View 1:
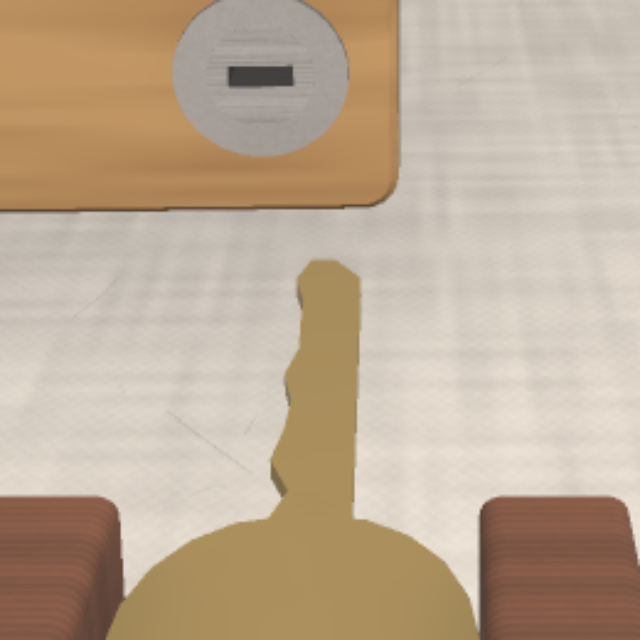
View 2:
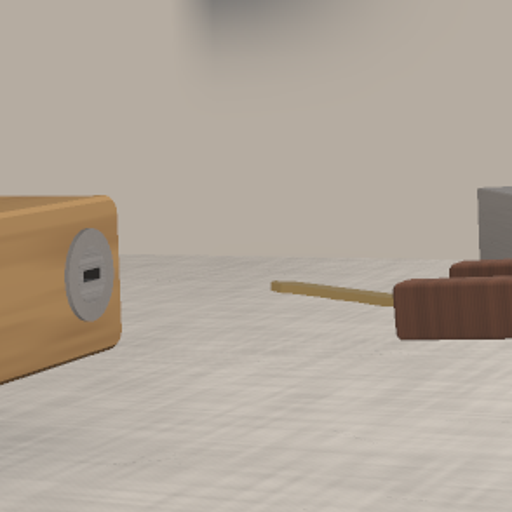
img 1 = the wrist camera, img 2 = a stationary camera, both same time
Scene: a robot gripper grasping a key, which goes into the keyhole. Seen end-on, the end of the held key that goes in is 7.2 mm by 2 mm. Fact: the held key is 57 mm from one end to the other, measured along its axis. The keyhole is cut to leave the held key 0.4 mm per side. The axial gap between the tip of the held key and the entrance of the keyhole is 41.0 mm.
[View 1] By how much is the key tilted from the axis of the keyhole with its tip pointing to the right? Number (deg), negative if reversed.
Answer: -1
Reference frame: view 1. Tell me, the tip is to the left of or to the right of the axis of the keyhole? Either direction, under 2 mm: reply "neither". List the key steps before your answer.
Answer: Tip at (323, 268), keyhole at (260, 76)
Gap along the axis ≈ 41.0 mm
Pushed straight in, it lands at (340, 96)
Its miss has a component of 82.2 px to the right
Scale that way ≈ 8.21 px/mm
Offset = 82.2 / 8.21 = 10.0 mm
Answer: right
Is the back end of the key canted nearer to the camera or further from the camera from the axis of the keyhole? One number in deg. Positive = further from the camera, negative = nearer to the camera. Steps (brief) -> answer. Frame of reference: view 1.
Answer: Tip at (323, 268)
30 mm back along its center line: (304, 507)
If it were straight, that would be at (303, 475)
The difference has a component of 32.4 px further from the camera
At about 11.39 px/mm, that's 32.4 / 11.39 = 2.8 mm
Its back end leans asin(2.8 / 30) = 5° that way, so its tip points nearer to the camera
Answer: 5
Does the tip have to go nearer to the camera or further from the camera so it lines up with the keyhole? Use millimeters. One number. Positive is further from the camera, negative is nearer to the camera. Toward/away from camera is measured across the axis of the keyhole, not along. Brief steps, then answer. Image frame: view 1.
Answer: View 1: tip at (323, 268), keyhole at (260, 76)
View 2: tip at (272, 285), keyhole at (91, 274)
Let g be the gap along the axis, d the offset away from view 1's camera, and s the offset to the right in view 1
s ≈ 10.0 mm
In view 1 it looks 16.2 mm out along the axis: 0.39 g + 0.92 d - 0.07 s = 16.2
In view 2 it looks 40.7 mm out along the axis: 0.88 g - 0.03 d + 0.48 s = 40.7
Solving: g = 40.8 mm, d = 1.1 mm
Answer: -1.1
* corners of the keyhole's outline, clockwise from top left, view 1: (227, 66), (293, 65), (293, 86), (228, 87)
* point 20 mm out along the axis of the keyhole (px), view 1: (243, 146)
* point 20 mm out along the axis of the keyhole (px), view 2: (169, 276)
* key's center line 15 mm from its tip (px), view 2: (335, 293)
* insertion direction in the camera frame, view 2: [-0.88, 0.02, 0.47]
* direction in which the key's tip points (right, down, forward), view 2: [-0.88, -0.07, 0.47]
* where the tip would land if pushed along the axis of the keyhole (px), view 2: (112, 281)
